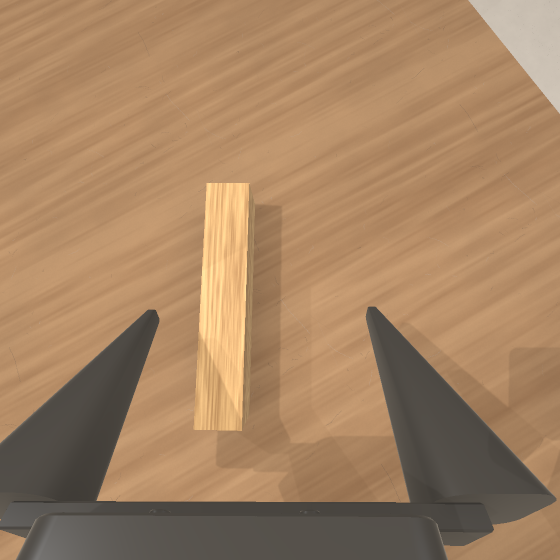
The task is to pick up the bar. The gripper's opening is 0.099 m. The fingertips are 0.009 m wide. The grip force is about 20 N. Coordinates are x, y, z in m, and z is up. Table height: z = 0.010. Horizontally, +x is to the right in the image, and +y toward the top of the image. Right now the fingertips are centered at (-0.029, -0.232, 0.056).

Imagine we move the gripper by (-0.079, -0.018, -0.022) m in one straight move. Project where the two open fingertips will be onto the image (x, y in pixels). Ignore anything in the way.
(29, 349) and (209, 347)

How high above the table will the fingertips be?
0.025 m

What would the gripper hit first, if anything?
The bar

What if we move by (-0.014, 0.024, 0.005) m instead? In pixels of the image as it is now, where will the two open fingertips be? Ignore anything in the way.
(128, 263) and (337, 259)

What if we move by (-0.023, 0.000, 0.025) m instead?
(73, 312) and (323, 308)

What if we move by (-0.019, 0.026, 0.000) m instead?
(122, 260) and (324, 257)

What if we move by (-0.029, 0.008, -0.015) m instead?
(117, 301) and (303, 298)
